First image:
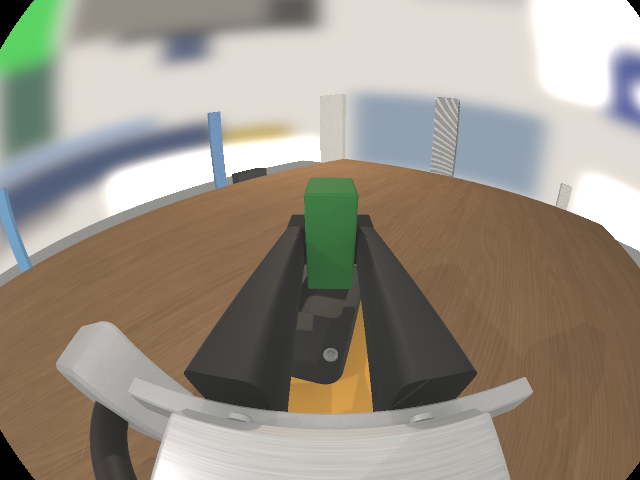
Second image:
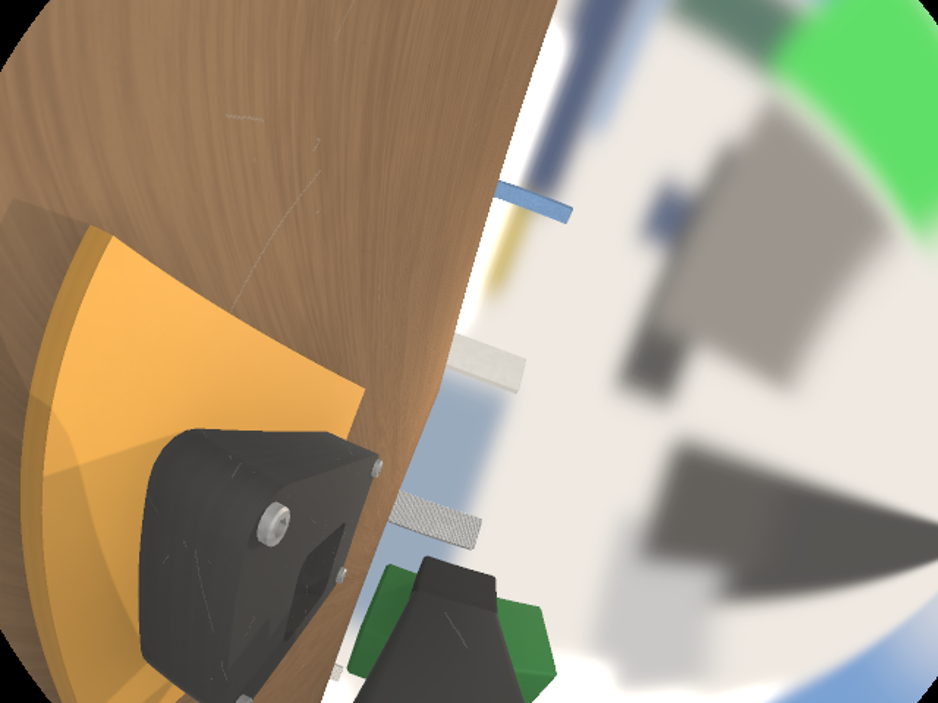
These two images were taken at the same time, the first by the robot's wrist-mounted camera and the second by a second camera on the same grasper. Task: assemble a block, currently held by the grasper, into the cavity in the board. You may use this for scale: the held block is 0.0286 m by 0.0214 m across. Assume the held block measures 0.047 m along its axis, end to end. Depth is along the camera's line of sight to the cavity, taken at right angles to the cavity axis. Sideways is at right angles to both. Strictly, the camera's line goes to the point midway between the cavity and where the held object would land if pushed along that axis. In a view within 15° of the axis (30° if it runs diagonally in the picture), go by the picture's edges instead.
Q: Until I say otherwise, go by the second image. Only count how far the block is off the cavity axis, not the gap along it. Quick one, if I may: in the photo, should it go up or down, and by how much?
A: Up, 4.1 mm
